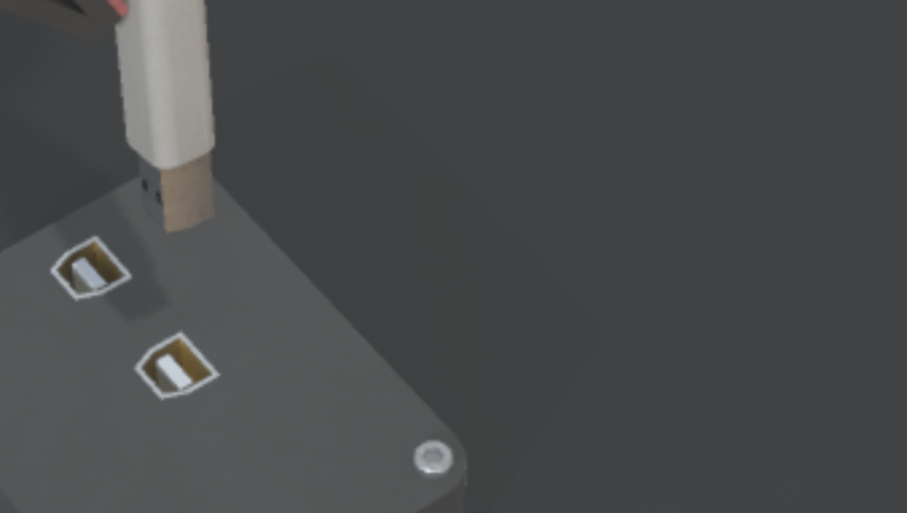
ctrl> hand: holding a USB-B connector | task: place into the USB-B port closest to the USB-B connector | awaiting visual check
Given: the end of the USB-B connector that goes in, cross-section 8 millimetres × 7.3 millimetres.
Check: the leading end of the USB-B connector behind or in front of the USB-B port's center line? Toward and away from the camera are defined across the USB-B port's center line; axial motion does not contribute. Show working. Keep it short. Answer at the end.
Lower end at [177, 213], USB-B port at [174, 368]
Gap along the axis ≈ 33.0 mm
Pushed straight in, it lands at [187, 358]
Its miss has a component of 8.9 px away from the viewer
Scale that way ≈ 5.32 px/mm
Offset = 8.9 / 5.32 = 1.7 mm
Answer: Behind
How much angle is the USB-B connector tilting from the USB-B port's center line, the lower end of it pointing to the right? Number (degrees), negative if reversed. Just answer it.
1
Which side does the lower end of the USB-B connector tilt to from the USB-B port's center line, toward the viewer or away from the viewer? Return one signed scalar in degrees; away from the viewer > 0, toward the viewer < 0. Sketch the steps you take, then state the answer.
Lower end at [177, 213]
30 mm back along its center line: [161, 32]
If it were straight, that would be at [166, 62]
The difference has a component of 32.5 px away from the viewer
At about 5.56 px/mm, that's 32.5 / 5.56 = 5.8 mm
Its top leans asin(5.8 / 30) = 11° that way, so its lower end points toward the viewer
Answer: -11
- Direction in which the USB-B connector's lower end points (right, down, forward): [0.09, 0.71, 0.70]
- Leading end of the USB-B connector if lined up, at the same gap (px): [162, 224]
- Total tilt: 11°
